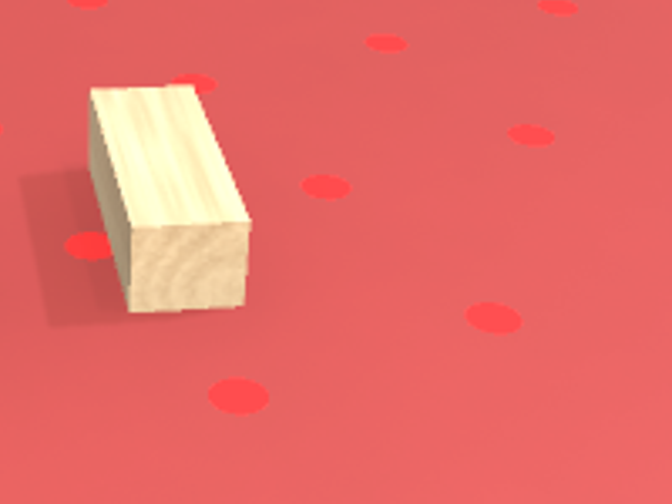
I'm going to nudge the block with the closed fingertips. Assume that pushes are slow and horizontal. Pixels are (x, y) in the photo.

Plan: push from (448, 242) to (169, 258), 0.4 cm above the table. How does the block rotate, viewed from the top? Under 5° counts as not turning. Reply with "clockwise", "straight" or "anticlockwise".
clockwise
